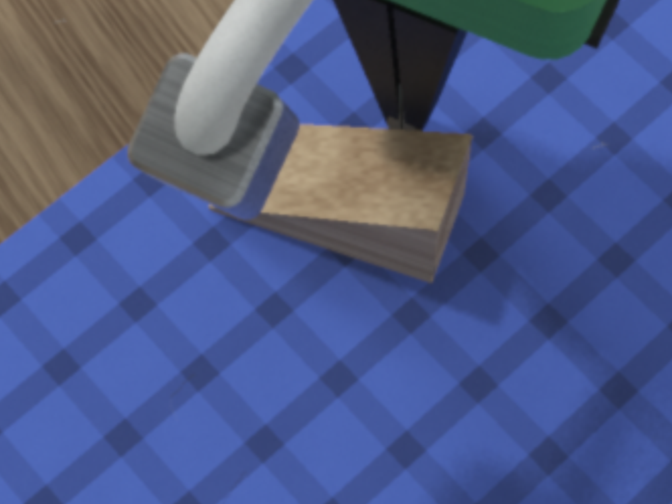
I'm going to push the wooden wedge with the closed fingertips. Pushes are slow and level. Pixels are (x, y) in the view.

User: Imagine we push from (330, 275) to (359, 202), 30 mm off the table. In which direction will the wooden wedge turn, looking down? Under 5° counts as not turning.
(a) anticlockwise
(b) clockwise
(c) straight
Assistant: c
